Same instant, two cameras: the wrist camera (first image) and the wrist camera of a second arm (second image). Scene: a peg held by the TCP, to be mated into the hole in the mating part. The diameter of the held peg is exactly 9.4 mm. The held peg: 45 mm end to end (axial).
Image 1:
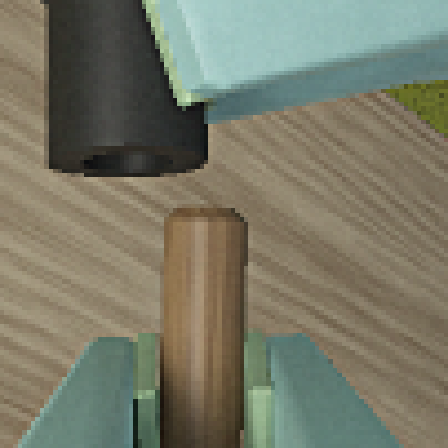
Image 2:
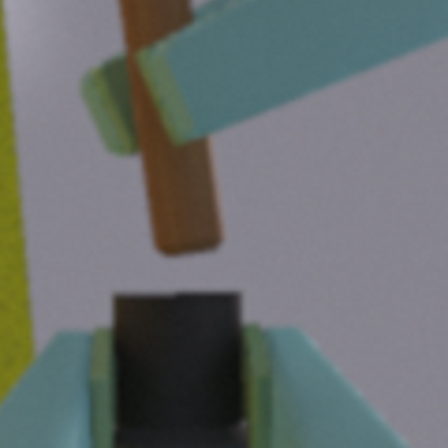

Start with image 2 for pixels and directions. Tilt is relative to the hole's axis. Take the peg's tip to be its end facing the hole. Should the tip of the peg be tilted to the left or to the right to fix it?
The tip should be tilted to the left.
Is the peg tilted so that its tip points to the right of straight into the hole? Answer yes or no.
yes
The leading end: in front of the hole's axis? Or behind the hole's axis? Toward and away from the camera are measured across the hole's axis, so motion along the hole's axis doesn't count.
in front
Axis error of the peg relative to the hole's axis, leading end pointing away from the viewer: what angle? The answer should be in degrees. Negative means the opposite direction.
1.0
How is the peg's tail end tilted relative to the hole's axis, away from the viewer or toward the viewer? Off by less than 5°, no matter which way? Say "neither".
neither
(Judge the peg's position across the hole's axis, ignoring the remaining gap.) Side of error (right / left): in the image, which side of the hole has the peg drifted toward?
Right
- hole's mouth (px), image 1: [127, 162]
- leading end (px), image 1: [206, 208]
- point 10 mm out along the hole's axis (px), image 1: [129, 252]
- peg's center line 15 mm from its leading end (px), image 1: [202, 343]
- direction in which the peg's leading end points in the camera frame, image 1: [0.03, -1.00, 0.03]
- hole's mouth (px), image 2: [176, 292]
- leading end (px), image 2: [191, 254]
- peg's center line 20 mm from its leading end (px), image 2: [169, 100]
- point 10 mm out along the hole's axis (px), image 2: [175, 219]
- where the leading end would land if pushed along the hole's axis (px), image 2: [192, 291]
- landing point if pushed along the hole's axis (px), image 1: [205, 166]
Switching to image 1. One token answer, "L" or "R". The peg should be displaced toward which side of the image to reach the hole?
L
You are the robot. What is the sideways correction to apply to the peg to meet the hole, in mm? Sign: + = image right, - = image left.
-9 mm
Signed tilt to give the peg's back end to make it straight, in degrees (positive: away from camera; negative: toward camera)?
-6.6°
